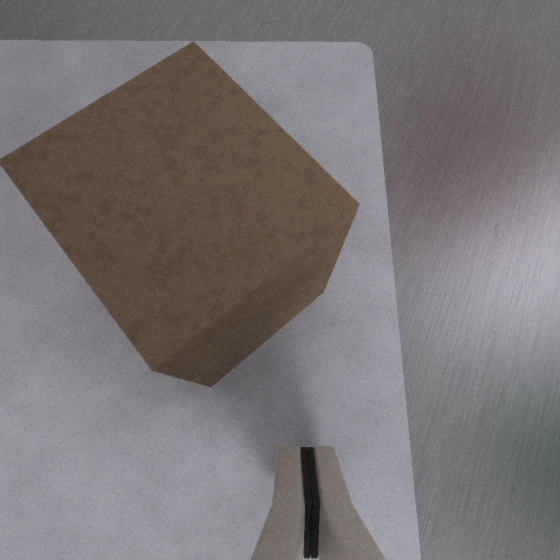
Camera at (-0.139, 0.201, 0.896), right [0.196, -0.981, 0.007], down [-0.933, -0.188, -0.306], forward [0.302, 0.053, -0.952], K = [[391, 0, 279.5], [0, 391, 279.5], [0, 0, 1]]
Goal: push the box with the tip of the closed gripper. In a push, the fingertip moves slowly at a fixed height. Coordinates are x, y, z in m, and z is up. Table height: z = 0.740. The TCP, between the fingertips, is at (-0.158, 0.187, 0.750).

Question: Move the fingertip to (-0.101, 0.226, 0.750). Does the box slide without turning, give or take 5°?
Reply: Yes
